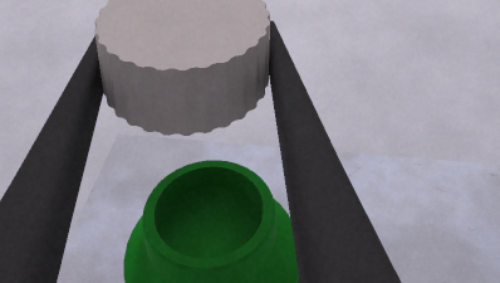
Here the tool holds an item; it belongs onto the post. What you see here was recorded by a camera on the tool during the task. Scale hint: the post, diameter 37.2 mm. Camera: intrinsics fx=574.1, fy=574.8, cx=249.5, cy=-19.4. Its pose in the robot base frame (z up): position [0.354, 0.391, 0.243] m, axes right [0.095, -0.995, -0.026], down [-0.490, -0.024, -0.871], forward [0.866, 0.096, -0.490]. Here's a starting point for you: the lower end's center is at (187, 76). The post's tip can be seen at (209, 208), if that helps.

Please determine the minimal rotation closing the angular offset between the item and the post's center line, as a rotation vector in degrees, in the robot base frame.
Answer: [-2, 0, 0]
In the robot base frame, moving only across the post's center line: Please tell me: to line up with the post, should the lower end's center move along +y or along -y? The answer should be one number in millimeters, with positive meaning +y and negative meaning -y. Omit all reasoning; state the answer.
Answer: -5.3
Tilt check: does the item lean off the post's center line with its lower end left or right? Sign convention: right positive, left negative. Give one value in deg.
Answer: -2
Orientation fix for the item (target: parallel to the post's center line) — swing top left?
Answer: Yes
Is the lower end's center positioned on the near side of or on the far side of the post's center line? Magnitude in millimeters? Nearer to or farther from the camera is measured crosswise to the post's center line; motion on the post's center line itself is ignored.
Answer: 11.9 mm to the far side
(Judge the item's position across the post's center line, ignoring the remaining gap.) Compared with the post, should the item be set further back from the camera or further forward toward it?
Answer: Further forward
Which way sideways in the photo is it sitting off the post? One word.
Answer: left
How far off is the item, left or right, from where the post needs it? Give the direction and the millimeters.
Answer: 2.5 mm left
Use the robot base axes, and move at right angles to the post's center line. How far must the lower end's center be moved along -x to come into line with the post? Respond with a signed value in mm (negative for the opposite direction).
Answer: 11.0
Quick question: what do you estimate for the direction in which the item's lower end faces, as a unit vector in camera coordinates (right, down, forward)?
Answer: [-0.01, 0.87, 0.49]
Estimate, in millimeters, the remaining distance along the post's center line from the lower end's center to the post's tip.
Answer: 37.6 mm
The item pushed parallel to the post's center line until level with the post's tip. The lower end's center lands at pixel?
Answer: (197, 176)
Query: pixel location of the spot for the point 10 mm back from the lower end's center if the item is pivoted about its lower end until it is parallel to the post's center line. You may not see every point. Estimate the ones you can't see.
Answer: (184, 46)
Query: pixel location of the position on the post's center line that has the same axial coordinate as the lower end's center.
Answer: (199, 105)
